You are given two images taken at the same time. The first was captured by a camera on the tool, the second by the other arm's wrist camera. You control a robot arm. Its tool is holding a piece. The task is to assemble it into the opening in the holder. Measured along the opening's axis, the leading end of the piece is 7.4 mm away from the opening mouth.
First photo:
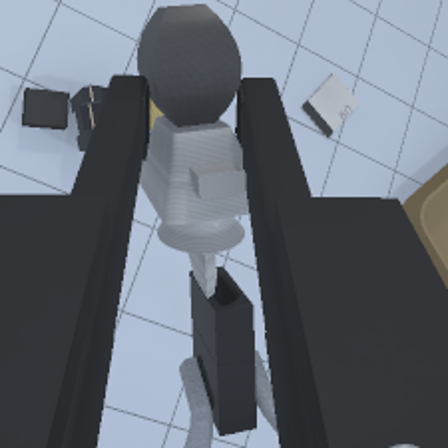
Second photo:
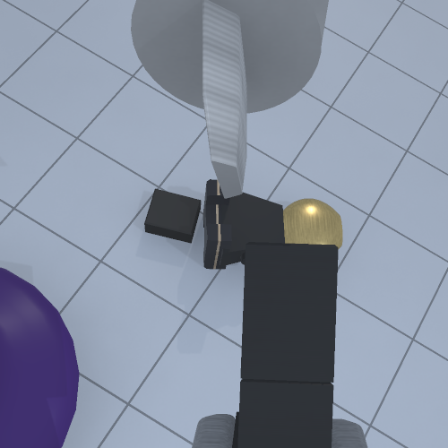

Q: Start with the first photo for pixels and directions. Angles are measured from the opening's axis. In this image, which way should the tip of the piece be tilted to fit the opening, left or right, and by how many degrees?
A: Left, 2 degrees

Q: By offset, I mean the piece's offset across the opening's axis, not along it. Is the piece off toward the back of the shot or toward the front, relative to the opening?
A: Toward the front

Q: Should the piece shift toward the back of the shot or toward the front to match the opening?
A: Toward the back

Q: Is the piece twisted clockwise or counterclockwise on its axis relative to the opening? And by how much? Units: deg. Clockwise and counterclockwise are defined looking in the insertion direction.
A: Clockwise, 1°
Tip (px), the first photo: (204, 285)
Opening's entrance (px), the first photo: (219, 286)
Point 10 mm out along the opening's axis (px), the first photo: (218, 254)
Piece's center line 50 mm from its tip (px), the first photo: (189, 107)
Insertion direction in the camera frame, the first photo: [0.03, 0.98, 0.20]
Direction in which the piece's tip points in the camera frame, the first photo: [0.07, 0.98, 0.21]
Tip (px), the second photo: (229, 181)
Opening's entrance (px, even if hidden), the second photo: (286, 260)
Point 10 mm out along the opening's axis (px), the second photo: (289, 195)
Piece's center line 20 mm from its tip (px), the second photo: (228, 24)
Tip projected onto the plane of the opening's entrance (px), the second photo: (226, 241)
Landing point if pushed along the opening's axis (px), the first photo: (206, 310)
